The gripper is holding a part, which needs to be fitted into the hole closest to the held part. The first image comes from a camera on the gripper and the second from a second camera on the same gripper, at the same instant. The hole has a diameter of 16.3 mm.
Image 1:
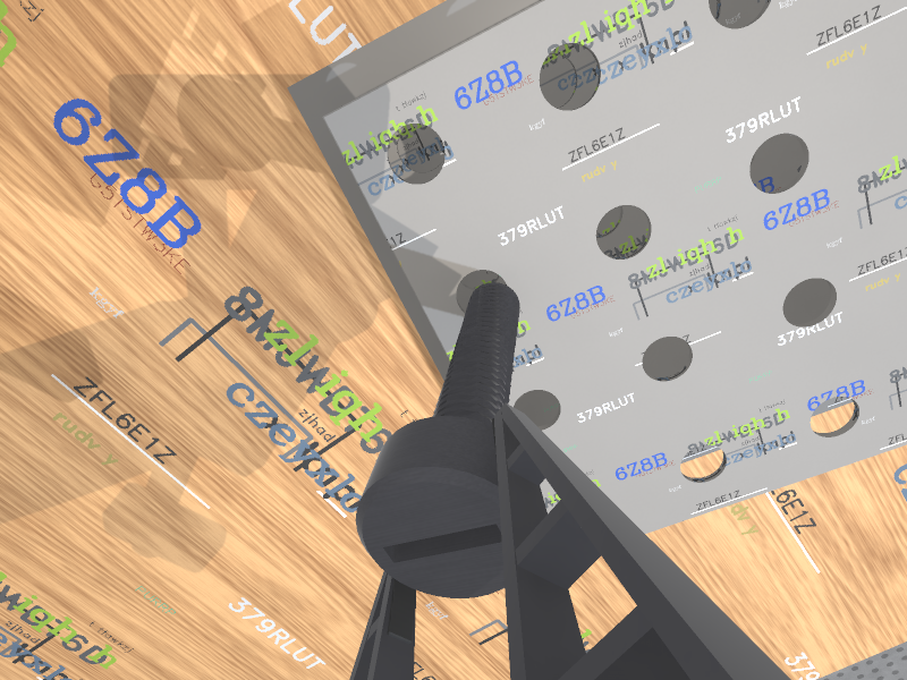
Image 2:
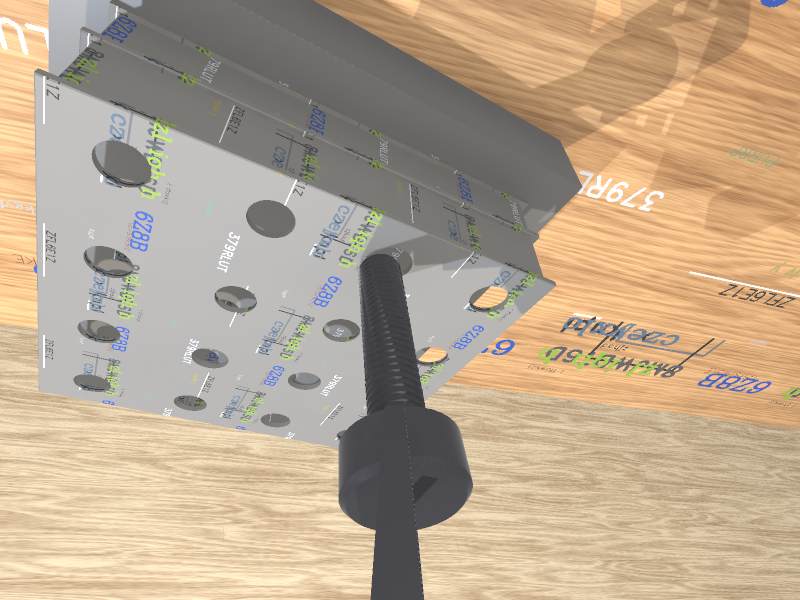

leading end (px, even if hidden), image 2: (379, 270)
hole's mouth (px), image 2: (390, 263)
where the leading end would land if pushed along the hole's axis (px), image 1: (494, 301)
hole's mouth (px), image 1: (482, 295)
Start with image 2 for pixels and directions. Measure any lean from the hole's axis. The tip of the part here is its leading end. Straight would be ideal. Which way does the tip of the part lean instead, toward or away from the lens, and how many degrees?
Away from the lens, 10.4°
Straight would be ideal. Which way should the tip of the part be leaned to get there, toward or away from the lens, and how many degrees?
Toward the lens, 10.4°
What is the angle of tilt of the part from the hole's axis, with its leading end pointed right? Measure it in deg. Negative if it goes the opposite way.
-3.7
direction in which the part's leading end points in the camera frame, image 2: [-0.10, -0.62, 0.78]
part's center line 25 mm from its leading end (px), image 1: (485, 345)
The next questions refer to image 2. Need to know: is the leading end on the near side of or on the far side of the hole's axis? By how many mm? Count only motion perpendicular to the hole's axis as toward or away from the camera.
0.5 mm to the far side
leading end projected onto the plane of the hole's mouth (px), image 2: (379, 264)
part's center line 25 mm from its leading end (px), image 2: (384, 313)
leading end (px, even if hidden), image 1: (494, 304)
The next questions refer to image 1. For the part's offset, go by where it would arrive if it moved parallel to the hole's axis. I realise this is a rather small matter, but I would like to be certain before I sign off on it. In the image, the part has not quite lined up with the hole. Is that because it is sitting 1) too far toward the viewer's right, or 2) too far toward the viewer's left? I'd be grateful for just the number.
1
